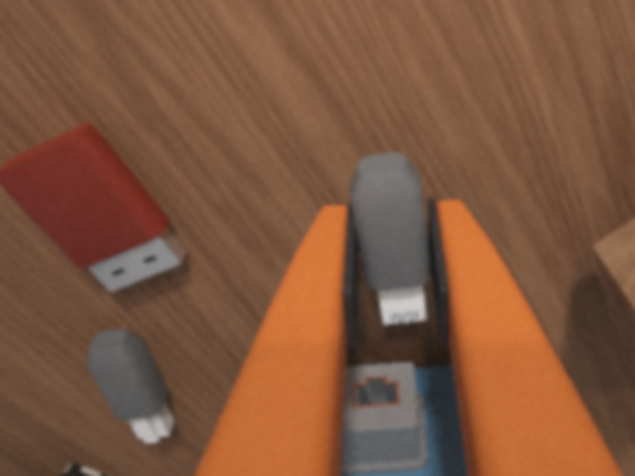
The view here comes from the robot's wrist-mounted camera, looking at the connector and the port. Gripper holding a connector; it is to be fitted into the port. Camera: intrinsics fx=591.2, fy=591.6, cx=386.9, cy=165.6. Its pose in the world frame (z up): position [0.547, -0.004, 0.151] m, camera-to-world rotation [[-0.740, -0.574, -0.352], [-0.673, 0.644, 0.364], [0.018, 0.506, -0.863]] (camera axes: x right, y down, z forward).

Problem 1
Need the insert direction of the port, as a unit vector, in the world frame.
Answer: [-0.73, 0.68, 0.00]

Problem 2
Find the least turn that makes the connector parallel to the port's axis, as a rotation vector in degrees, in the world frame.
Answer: [-1, -1, -3]

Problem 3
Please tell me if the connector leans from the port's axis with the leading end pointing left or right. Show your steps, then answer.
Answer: Leading end at (404, 314)
30 mm back along its center line: (391, 225)
If it were straight, that would be at (396, 226)
The difference has a component of 5.1 px left
At about 3.96 px/mm, that's 5.1 / 3.96 = 1.3 mm
Its back end leans asin(1.3 / 30) = 2° that way, so its leading end points right
=> right

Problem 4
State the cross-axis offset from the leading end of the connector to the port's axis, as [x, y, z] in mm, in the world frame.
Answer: [7.1, 7.6, 2.8]

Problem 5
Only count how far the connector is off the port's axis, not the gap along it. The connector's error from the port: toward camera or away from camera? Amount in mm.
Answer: Away from camera, 2.1 mm.

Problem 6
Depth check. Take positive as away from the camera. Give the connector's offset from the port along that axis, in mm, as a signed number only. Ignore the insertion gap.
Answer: +2.1

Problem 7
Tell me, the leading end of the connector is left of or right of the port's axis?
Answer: right

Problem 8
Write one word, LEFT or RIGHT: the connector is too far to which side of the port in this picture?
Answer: RIGHT
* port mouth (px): (376, 394)
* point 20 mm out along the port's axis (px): (370, 347)
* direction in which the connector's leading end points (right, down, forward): [0.13, 0.86, 0.49]
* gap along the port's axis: 28.9 mm
